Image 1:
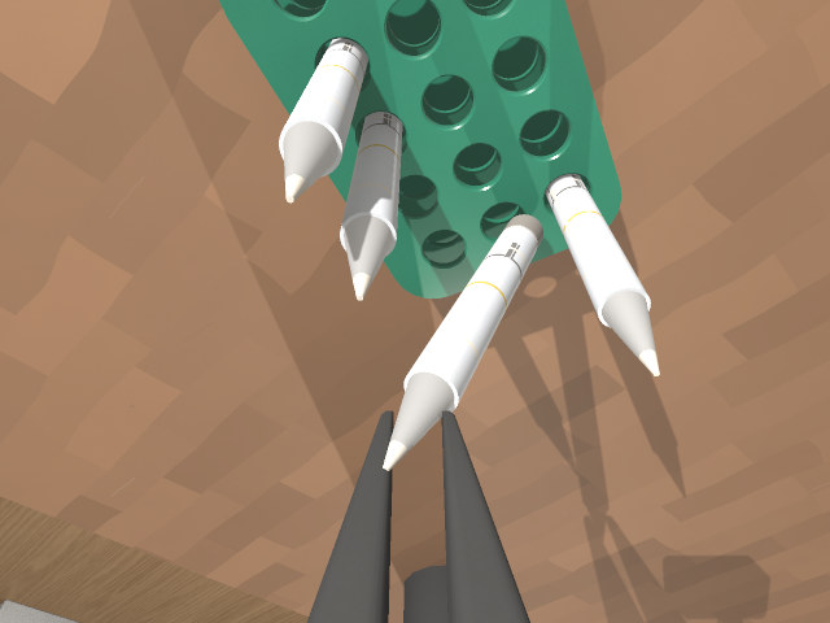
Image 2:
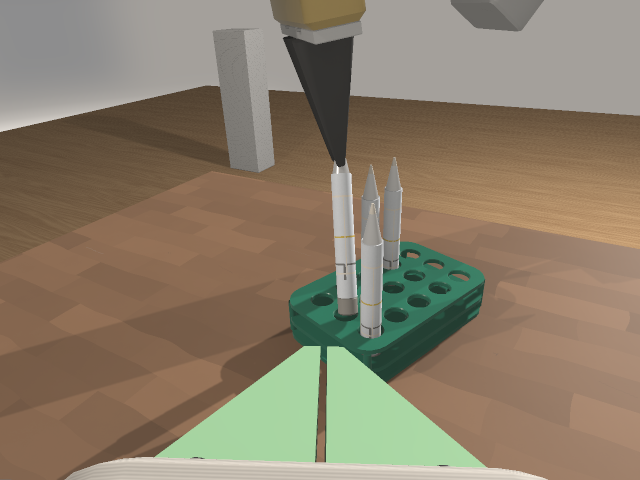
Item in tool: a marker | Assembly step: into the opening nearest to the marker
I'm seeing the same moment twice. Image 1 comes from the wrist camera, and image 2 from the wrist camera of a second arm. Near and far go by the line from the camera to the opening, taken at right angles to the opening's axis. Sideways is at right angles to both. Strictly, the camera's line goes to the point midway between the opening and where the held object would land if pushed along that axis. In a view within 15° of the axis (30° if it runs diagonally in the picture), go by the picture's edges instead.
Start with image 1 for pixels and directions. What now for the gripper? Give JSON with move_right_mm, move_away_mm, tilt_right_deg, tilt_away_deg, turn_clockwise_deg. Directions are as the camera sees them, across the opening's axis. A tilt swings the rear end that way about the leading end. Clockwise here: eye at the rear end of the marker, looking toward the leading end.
{"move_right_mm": -6.4, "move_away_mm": -2.5, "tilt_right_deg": 20, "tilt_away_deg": 12, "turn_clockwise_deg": 0}
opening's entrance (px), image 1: (503, 223)
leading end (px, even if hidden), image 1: (525, 230)
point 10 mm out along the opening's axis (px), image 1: (507, 238)
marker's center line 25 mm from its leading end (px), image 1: (507, 262)
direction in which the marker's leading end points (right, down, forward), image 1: [0.39, -0.50, 0.77]
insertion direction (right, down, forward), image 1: [0.00, -0.61, 0.80]
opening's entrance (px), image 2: (345, 313)
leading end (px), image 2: (348, 313)
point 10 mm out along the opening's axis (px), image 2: (345, 301)
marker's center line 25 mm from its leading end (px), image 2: (346, 275)
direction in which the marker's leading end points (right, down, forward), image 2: [0.05, 1.00, 0.08]
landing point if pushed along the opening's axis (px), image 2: (348, 319)
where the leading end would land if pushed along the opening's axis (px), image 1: (523, 224)
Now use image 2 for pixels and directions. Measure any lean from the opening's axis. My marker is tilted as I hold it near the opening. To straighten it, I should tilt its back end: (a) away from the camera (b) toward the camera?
b
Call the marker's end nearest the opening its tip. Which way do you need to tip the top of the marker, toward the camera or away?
toward
